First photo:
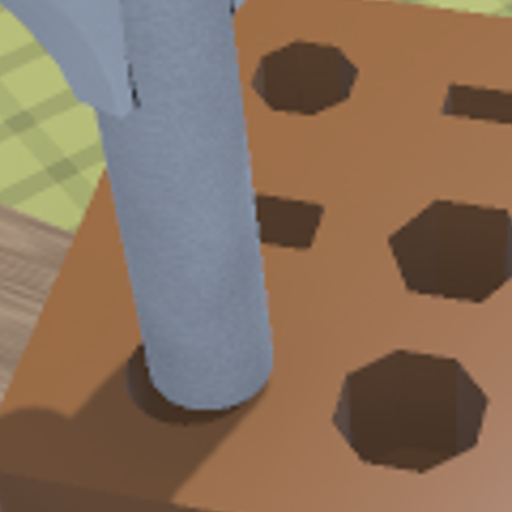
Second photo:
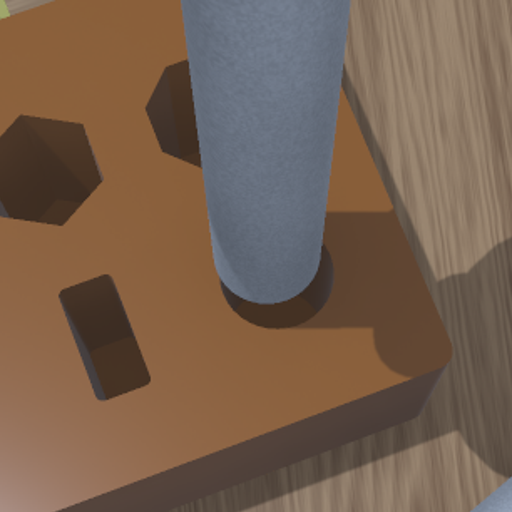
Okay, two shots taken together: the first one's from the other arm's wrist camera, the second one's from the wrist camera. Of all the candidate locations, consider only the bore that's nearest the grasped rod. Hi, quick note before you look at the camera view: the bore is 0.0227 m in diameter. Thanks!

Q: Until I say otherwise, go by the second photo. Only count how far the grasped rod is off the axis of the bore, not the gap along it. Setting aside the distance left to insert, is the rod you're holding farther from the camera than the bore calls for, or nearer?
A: Farther
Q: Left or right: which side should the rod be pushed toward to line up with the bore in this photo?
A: right
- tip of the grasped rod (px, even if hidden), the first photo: (212, 366)
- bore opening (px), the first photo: (192, 372)
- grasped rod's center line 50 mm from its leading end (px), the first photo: (175, 143)
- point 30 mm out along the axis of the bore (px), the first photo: (170, 247)
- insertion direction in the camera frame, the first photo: [0.03, 0.53, 0.85]
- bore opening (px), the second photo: (276, 274)
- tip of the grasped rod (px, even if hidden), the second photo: (266, 257)
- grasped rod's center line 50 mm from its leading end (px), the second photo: (266, 40)
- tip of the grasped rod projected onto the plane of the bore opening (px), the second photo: (266, 260)
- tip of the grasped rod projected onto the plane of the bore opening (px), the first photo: (212, 371)
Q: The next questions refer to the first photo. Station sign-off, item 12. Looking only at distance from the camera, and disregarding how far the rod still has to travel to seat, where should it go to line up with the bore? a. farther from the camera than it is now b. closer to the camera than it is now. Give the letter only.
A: a
